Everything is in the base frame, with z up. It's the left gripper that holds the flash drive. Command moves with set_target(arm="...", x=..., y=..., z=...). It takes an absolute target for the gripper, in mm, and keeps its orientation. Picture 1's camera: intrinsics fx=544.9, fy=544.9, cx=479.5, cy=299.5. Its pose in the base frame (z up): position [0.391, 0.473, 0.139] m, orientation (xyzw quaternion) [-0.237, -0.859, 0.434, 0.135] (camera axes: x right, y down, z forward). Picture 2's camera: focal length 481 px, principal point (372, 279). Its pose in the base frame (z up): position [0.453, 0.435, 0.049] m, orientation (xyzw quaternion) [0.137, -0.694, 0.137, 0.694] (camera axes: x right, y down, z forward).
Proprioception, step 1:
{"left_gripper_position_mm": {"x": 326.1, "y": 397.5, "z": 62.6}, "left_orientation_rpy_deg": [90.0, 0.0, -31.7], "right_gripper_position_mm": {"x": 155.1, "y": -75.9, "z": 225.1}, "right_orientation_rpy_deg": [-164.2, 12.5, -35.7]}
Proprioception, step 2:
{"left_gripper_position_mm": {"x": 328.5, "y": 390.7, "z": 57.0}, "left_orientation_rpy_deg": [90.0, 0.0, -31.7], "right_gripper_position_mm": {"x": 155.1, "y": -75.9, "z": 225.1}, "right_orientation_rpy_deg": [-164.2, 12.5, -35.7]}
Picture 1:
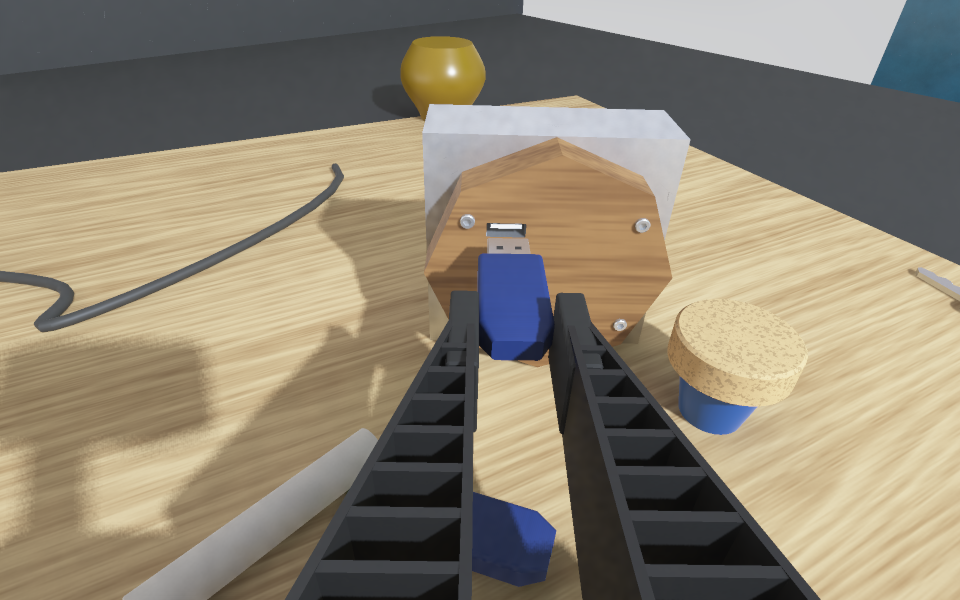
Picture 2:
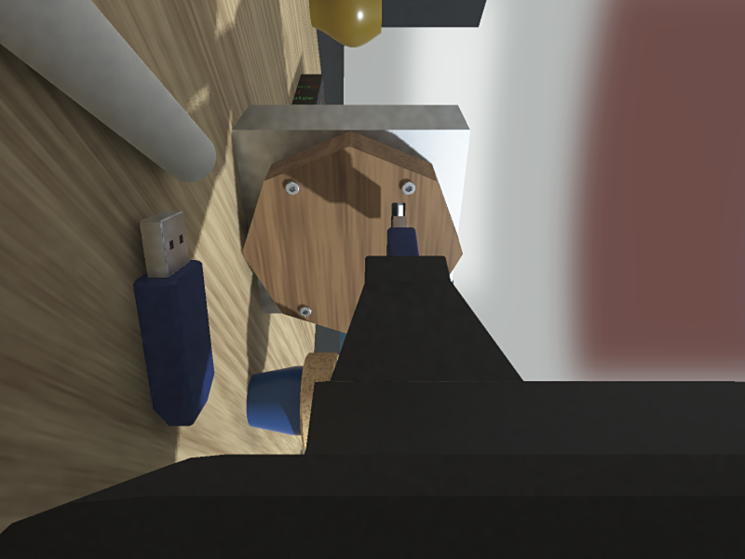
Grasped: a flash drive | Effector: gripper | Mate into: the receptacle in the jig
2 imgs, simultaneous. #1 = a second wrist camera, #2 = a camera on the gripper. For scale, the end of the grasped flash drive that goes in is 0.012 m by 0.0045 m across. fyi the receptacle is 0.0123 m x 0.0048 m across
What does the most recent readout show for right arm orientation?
[-164.2, 12.5, -35.7]
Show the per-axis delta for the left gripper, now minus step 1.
{"x": 2.4, "y": -6.8, "z": -5.6}
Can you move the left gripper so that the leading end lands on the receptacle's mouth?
set_target(arm="left", x=324.1, y=383.3, z=57.1)
